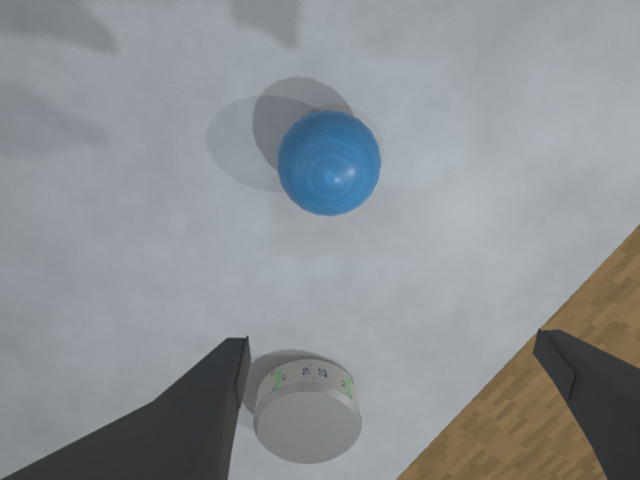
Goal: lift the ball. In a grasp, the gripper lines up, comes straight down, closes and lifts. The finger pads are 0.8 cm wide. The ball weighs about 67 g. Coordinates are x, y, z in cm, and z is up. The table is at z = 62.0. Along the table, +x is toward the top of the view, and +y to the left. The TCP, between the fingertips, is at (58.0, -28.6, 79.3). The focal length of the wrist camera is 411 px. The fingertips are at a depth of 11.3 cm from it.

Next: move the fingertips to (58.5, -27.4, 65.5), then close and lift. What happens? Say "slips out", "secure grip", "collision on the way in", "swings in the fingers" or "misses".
secure grip
